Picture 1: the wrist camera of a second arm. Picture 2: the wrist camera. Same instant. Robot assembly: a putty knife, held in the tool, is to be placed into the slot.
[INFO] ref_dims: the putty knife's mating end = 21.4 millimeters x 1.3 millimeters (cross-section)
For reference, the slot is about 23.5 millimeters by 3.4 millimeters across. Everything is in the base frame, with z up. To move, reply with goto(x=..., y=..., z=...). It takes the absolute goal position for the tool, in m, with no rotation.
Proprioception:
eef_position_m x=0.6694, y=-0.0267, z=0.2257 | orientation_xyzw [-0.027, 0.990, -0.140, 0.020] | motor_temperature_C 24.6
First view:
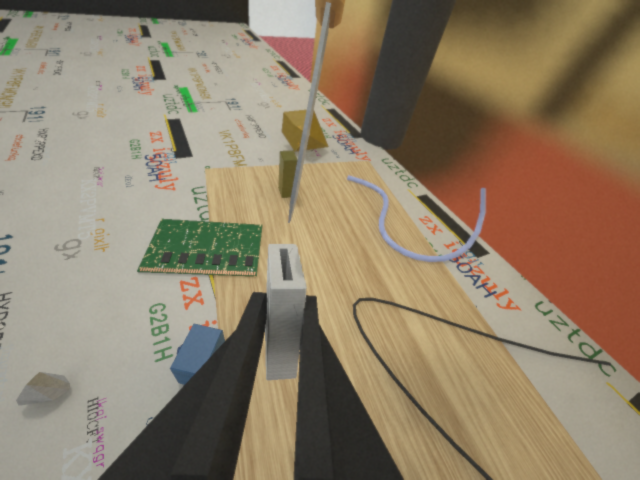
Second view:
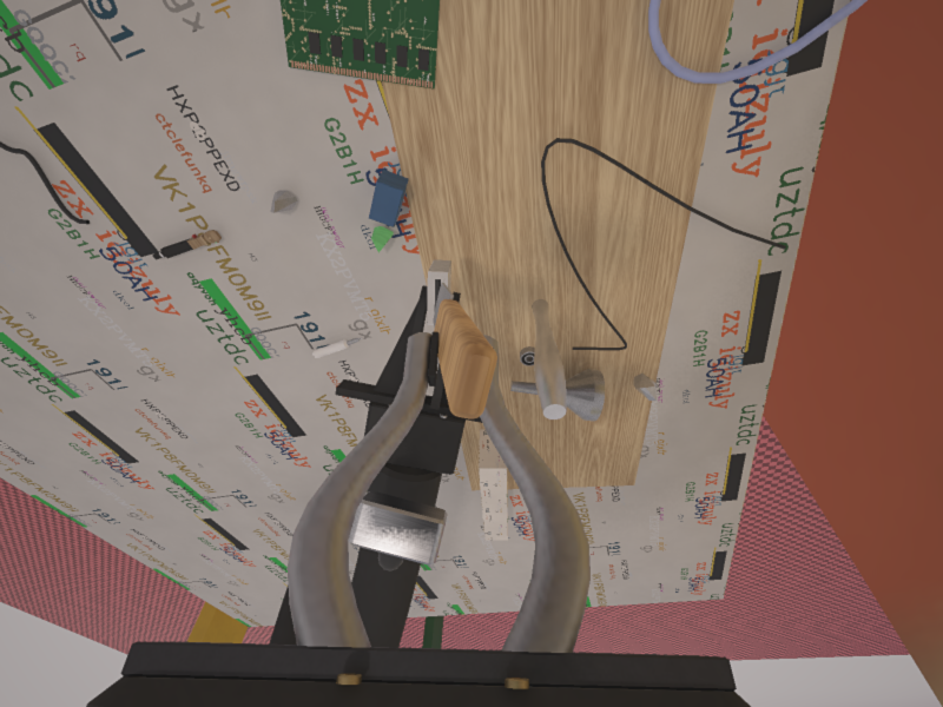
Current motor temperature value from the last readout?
24.6 C
